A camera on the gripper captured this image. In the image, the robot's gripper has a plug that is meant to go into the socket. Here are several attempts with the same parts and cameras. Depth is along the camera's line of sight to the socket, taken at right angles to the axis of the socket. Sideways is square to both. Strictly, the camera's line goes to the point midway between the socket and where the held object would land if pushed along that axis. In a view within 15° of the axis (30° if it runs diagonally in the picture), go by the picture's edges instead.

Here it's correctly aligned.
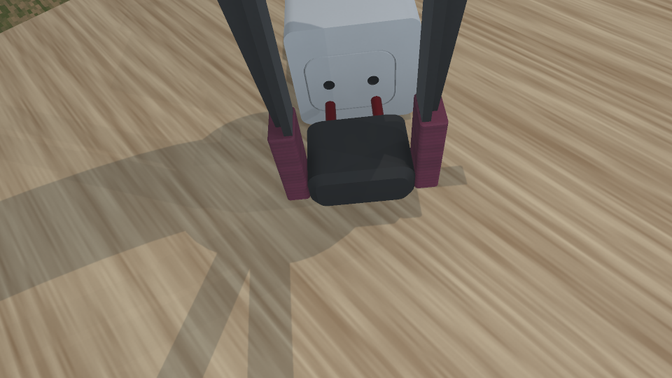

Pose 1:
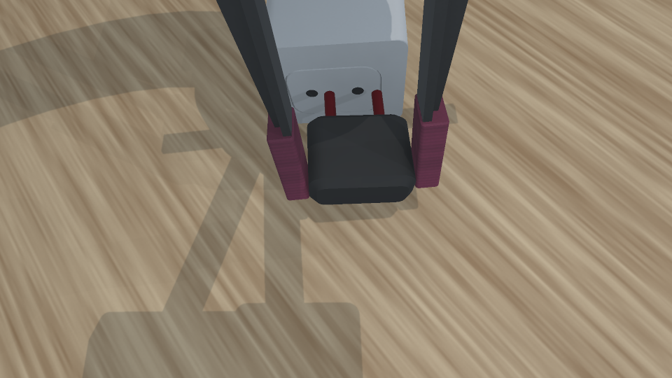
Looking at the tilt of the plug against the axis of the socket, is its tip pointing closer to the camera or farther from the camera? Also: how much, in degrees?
Farther, 3°
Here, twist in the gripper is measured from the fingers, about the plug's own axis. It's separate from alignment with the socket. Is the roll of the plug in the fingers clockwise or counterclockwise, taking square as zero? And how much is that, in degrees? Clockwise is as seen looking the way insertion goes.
Clockwise, 7°
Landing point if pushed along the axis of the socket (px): [352, 86]

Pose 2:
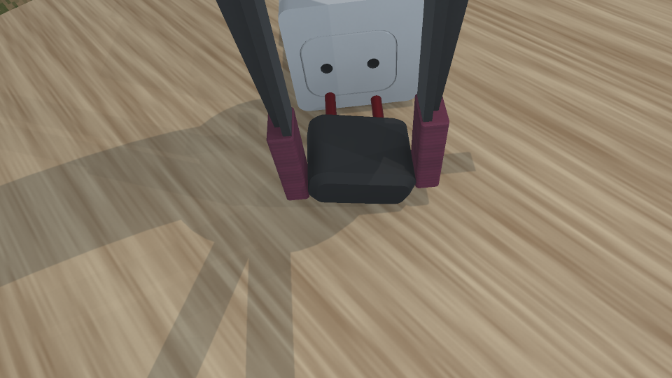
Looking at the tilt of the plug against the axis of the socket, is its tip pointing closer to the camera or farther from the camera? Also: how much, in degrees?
Closer, 5°
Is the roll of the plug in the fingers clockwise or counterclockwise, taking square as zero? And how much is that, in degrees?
Clockwise, 14°
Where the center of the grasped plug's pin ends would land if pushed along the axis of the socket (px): [351, 79]

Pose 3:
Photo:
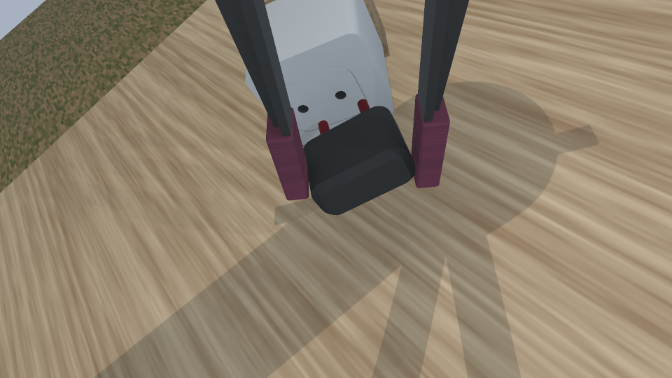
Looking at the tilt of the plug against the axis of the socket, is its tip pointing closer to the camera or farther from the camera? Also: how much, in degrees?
Farther, 10°
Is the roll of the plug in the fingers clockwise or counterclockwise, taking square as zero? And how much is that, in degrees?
Counterclockwise, 22°
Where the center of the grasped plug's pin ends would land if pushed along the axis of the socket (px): [340, 90]

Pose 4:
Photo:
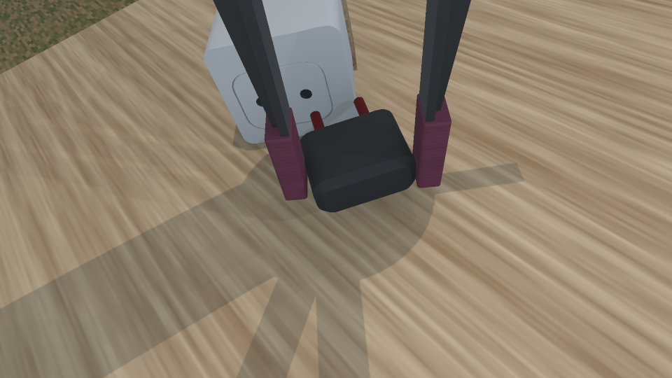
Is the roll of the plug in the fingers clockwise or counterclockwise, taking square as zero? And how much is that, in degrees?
Counterclockwise, 5°
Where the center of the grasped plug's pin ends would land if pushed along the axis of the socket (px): [336, 101]

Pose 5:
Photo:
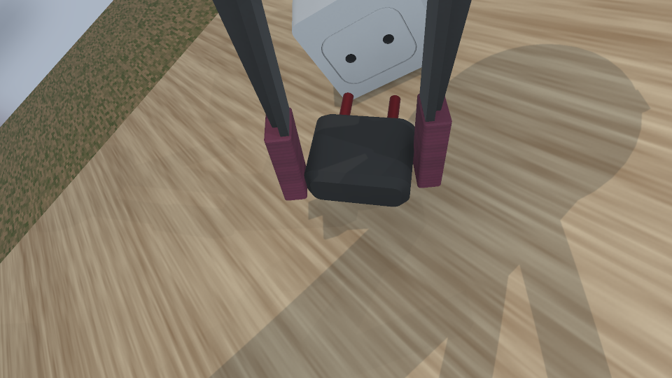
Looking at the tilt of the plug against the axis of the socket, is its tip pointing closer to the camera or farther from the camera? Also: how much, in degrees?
Closer, 3°
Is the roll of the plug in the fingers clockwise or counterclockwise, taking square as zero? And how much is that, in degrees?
Counterclockwise, 1°
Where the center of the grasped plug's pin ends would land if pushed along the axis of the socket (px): [365, 48]

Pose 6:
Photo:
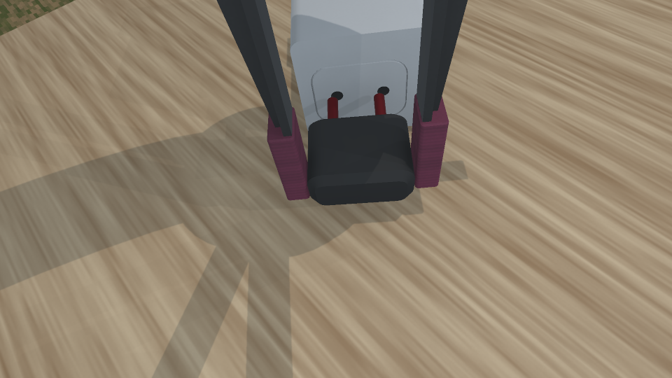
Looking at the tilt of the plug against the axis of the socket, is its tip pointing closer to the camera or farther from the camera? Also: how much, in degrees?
Closer, 3°
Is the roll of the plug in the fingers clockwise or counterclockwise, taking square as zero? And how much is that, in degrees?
0°
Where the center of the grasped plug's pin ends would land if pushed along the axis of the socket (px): [355, 95]

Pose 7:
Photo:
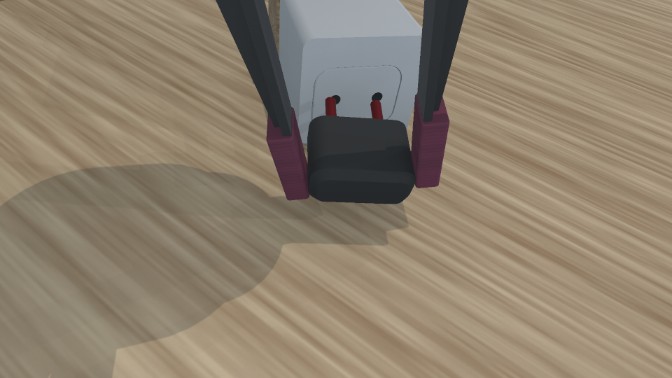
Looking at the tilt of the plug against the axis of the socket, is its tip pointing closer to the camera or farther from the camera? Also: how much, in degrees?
Closer, 2°
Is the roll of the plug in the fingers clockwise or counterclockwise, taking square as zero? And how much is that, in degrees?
Clockwise, 14°
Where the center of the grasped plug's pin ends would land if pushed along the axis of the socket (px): [349, 95]
